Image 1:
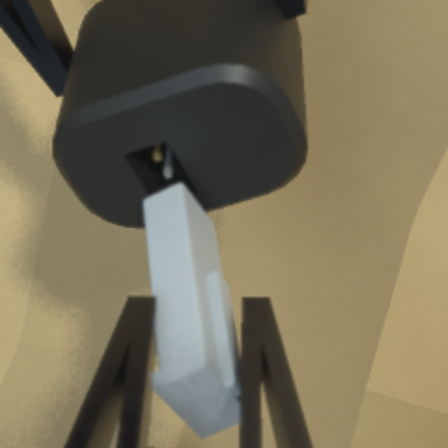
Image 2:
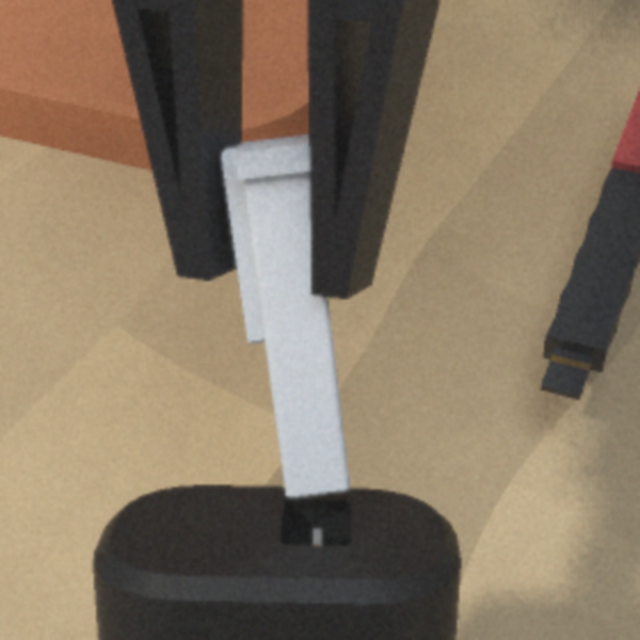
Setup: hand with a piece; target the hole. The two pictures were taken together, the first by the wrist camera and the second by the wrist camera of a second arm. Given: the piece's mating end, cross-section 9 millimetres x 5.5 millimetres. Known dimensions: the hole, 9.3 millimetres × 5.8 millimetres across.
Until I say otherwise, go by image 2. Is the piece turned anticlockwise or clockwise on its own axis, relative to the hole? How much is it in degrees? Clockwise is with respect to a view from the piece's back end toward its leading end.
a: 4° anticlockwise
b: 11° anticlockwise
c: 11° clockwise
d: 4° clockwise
a

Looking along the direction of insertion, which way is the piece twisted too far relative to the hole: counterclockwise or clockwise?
counterclockwise

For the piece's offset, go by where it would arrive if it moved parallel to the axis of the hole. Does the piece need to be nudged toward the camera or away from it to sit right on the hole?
Toward it

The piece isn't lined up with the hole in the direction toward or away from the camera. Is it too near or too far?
Too far

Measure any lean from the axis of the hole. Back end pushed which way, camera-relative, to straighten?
Toward the camera.

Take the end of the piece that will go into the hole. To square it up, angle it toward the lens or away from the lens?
Away from the lens

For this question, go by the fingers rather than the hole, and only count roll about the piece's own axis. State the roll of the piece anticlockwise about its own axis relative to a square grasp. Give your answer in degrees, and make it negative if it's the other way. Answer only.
27

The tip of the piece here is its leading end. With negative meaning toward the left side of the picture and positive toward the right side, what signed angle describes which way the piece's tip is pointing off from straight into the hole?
+8°

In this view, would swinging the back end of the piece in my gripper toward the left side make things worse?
Yes

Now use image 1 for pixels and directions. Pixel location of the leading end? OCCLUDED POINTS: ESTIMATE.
(179, 212)

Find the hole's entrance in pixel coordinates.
(161, 174)

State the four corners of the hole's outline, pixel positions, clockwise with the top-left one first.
(122, 154), (167, 140), (199, 194), (156, 207)

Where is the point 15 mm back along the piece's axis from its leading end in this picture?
(191, 304)

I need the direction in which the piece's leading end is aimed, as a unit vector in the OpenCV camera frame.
[-0.17, -0.62, 0.77]

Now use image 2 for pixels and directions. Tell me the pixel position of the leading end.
(316, 479)

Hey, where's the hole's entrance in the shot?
(316, 522)

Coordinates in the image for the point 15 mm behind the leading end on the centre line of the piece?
(295, 310)

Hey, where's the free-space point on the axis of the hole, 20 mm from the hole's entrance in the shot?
(319, 288)

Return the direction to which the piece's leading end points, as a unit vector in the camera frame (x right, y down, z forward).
[0.11, 0.93, 0.36]

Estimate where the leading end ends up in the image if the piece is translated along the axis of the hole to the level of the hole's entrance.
(316, 498)

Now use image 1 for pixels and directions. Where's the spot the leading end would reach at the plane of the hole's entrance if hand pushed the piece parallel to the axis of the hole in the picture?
(180, 202)
